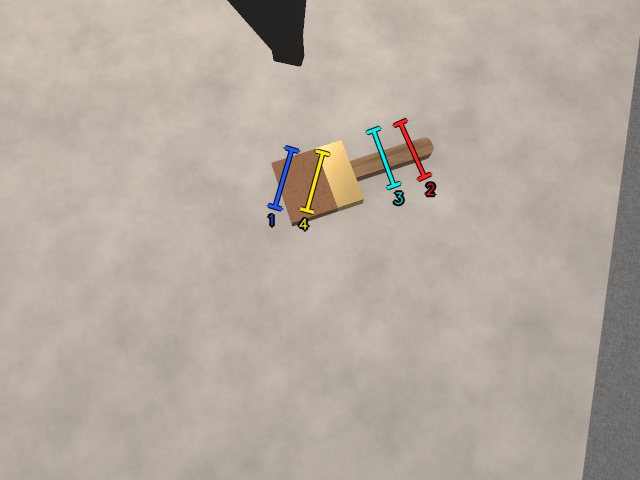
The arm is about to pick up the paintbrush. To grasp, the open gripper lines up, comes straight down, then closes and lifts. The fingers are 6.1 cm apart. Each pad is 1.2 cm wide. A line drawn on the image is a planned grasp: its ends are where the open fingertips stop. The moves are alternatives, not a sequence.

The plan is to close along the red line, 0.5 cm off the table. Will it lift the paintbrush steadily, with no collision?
Yes

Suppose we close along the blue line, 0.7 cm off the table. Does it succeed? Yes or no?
No

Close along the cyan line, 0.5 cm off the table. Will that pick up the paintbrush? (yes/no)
yes
